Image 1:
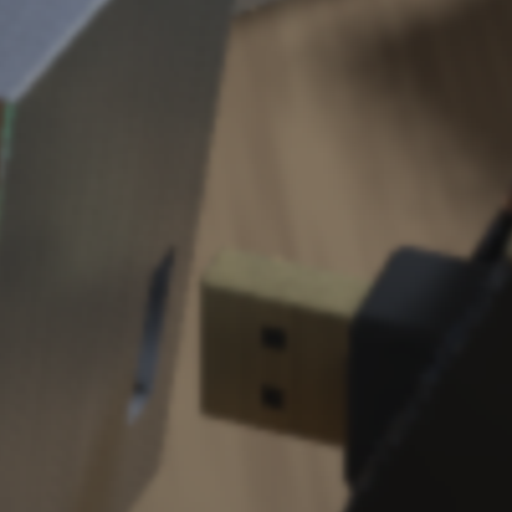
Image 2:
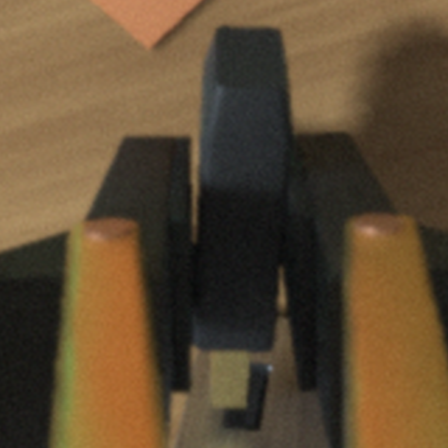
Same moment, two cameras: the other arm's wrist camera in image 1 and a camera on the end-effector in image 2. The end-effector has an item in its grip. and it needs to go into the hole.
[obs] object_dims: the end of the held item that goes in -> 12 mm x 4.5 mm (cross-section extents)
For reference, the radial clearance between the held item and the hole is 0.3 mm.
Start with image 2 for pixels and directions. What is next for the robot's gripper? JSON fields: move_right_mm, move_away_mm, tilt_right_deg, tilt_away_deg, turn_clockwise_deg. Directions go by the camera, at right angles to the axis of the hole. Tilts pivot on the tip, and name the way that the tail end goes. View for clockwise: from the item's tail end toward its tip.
{"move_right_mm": 2.7, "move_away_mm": -0.5, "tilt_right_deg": -2, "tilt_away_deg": 5, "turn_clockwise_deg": 9}

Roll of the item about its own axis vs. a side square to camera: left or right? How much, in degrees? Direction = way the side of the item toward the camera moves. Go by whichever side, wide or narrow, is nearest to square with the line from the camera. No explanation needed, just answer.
right, 4°
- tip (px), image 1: (209, 332)
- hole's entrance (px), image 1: (152, 334)
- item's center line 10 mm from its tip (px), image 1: (342, 362)
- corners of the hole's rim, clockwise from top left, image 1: (176, 241), (152, 393), (128, 426), (151, 273)
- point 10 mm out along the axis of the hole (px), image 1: (285, 373)
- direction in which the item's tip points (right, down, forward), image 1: [-0.89, -0.27, 0.37]
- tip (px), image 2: (228, 372)
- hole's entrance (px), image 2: (247, 394)
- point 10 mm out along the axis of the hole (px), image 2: (249, 336)
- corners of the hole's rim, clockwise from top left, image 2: (235, 359), (271, 364), (260, 432), (221, 427)
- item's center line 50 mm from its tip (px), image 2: (249, 64)
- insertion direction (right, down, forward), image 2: [-0.02, 0.90, 0.44]
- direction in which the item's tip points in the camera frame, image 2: [-0.04, 0.85, 0.52]
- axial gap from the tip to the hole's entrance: 3.4 mm
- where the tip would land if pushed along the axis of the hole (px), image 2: (227, 391)
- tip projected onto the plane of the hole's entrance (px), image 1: (164, 319)

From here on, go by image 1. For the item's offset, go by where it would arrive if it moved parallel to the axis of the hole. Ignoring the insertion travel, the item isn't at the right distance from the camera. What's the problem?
It's too far from the camera.

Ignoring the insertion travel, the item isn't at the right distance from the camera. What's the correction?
Bring it closer to the camera.

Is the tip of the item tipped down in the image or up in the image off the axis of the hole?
down
